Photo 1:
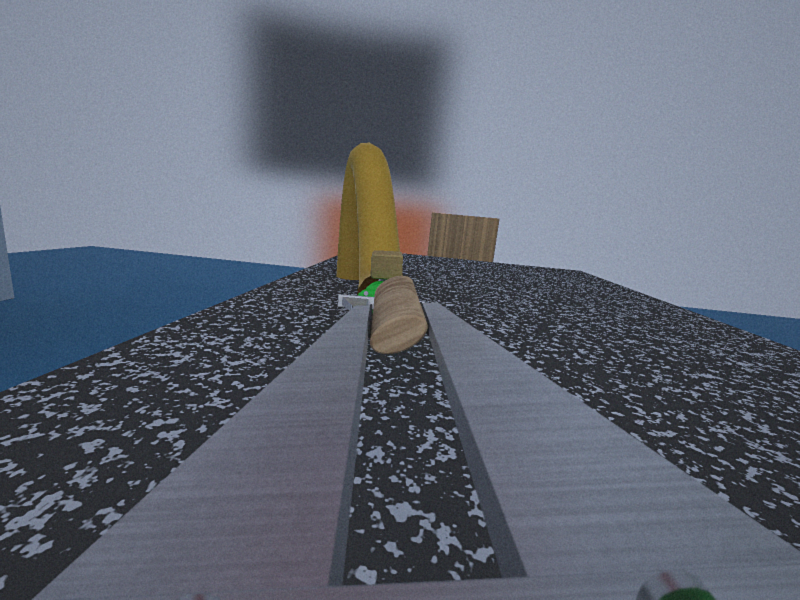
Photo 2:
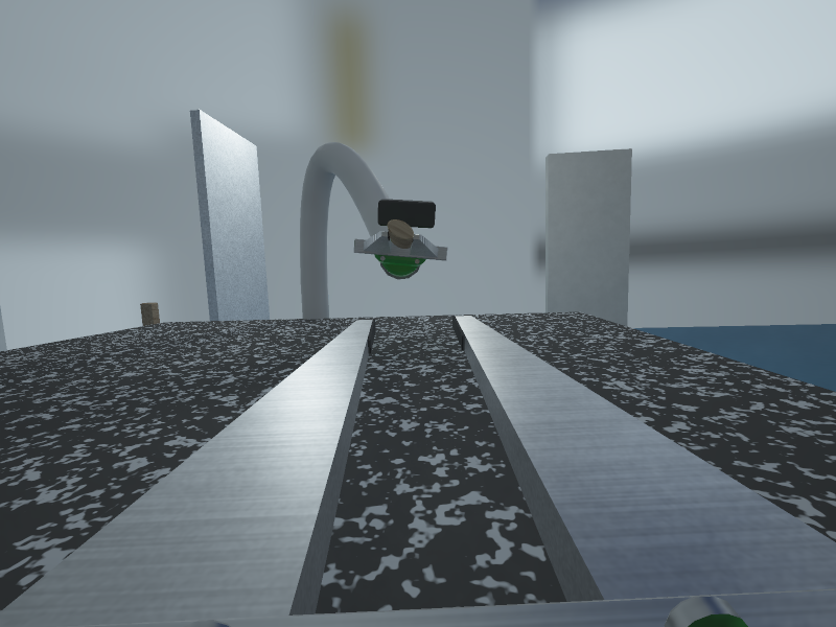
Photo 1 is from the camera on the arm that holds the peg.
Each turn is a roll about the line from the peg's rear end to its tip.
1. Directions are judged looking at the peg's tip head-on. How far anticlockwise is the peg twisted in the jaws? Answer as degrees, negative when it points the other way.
-23

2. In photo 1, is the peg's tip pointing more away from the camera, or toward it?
Away
